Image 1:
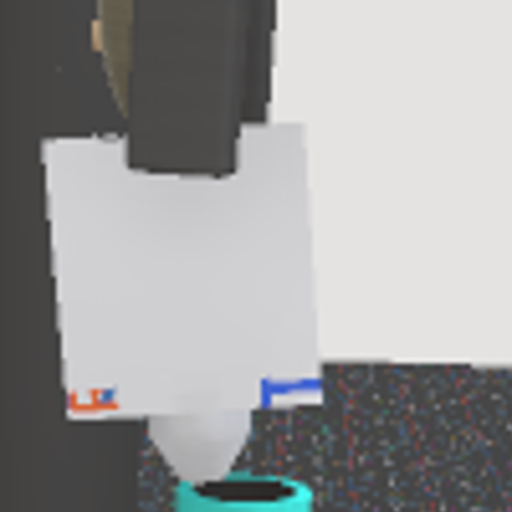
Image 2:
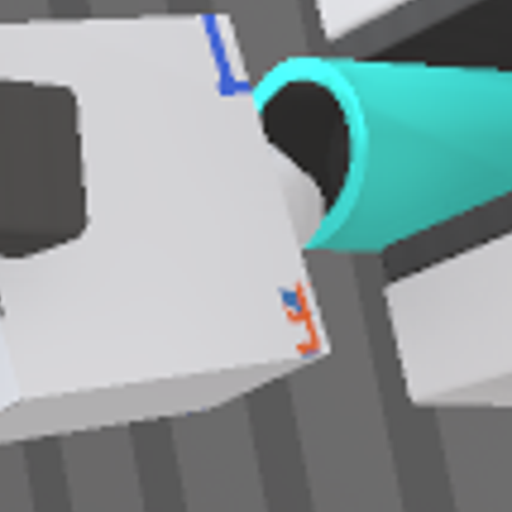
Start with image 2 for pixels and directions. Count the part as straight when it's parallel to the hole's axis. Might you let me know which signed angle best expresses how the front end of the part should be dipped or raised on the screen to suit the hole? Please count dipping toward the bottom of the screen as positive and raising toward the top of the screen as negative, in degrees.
+5°
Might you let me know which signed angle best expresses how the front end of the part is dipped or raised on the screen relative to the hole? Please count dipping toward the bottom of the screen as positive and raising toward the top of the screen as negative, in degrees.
-5°
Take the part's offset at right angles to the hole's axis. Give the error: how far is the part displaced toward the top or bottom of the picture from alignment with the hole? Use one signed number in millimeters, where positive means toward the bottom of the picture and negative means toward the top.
+3 mm
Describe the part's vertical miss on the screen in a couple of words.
Too far down
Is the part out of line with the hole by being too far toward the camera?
Yes
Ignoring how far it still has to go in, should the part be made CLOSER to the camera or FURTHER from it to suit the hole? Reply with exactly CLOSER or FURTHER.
FURTHER
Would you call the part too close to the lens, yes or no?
Yes
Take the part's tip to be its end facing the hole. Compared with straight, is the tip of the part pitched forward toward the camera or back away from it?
The tip is pitched back away from the camera.
